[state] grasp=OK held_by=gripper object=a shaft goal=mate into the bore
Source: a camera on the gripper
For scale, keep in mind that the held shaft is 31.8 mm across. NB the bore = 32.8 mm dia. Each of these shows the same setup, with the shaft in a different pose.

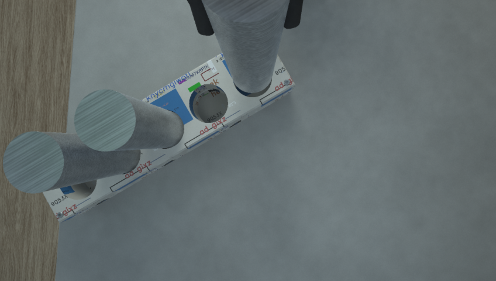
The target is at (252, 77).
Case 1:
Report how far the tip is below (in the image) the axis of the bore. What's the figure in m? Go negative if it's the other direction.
0.000
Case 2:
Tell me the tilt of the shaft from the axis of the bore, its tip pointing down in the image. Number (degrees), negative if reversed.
0
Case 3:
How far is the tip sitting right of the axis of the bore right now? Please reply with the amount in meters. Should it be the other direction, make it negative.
0.000
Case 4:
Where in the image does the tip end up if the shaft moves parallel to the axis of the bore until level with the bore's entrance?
(252, 78)
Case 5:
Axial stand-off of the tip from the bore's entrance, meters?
Can't tell exactly when looking along the axis: roughly 0.007 to 0.034 m. A side view would settle it.

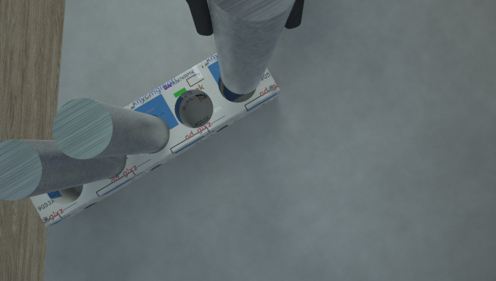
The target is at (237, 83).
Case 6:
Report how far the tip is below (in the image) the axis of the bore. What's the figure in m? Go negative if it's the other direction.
-0.003
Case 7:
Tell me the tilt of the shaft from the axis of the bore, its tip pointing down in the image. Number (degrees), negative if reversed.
0
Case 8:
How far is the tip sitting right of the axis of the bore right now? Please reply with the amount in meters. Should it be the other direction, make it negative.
+0.005
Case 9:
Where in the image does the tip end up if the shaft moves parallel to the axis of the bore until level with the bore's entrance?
(243, 79)
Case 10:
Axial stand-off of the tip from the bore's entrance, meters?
Can't tell exactly when looking along the axis: roughly 0.009 to 0.036 m. A side view would settle it.

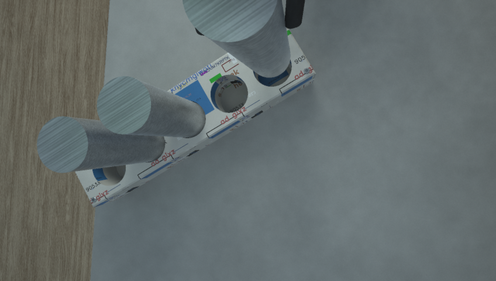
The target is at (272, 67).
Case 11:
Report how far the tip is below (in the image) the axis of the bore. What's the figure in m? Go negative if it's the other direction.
-0.002
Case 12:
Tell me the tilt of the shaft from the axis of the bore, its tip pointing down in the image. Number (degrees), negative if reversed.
-7
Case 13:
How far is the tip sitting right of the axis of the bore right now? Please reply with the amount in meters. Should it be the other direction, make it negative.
0.000
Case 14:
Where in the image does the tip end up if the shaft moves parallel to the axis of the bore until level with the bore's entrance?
(271, 64)
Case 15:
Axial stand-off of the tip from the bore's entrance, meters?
Can't tell exactly when looking along the axis: roughly 0.010 to 0.037 m. A side view would settle it.

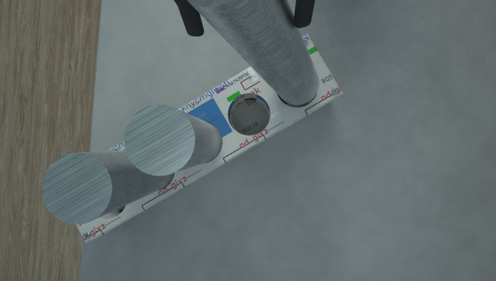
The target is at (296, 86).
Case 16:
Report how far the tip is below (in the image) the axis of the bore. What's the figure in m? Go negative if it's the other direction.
0.000
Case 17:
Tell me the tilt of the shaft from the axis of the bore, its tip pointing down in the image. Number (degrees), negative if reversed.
+6
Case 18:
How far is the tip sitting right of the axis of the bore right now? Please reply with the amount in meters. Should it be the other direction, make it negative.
0.000
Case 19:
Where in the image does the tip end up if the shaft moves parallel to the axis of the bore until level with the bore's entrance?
(296, 86)
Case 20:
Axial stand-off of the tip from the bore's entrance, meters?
Can't tell exactly when looking along the axis: roughly 0.000 to 0.019 m. A side view would settle it.

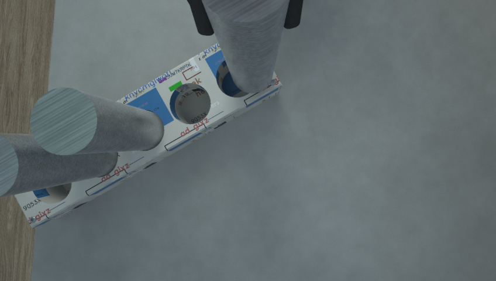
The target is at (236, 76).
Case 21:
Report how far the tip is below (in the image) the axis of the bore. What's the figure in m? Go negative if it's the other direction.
-0.002
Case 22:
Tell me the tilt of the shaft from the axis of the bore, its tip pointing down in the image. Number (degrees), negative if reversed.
0
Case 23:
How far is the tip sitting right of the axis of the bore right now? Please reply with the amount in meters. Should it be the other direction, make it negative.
+0.012
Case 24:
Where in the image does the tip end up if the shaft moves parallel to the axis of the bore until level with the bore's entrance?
(252, 74)
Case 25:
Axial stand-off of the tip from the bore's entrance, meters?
Can't tell exactly when looking along the axis: roughly 0.000 to 0.020 m. A side view would settle it.

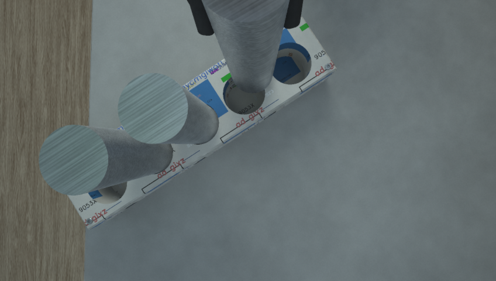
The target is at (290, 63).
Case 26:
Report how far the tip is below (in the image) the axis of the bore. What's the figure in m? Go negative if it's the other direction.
+0.007
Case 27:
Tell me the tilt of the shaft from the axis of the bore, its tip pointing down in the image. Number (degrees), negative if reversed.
0
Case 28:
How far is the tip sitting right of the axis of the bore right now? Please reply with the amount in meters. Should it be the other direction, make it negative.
-0.029
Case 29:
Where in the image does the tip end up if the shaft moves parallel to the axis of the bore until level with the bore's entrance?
(252, 73)
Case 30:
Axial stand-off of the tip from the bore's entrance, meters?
Can't tell exactly from this far: roughly 0.000 to 0.015 m. A closer look would help.

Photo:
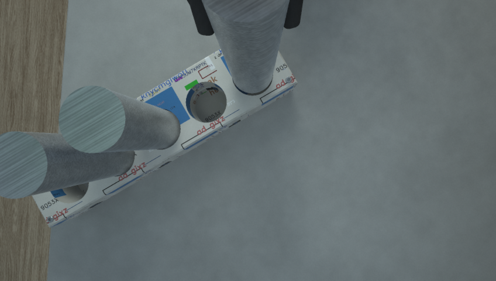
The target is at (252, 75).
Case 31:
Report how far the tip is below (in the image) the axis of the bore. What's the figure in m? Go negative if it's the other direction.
0.000
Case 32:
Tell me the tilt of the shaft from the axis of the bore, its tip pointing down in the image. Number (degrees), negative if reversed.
0
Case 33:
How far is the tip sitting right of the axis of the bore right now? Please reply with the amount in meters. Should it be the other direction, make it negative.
0.000
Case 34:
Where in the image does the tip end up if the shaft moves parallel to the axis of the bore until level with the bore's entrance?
(252, 75)
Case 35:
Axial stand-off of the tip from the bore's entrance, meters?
Can't tell exactly when looking along the axis: roughly 0.000 to 0.021 m. A side view would settle it.

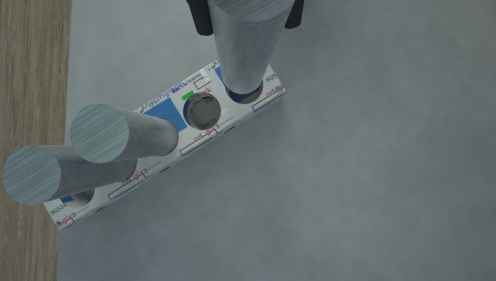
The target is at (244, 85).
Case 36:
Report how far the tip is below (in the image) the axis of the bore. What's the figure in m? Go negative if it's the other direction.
-0.004
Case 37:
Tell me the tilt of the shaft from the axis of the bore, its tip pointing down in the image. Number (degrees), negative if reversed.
0
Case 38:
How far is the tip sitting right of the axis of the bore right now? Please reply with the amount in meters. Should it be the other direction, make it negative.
0.000
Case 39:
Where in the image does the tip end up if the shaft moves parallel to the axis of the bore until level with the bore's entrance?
(243, 80)
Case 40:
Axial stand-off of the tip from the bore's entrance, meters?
Can't tell exactly when looking along the axis: roughly 0.014 to 0.041 m. A side view would settle it.
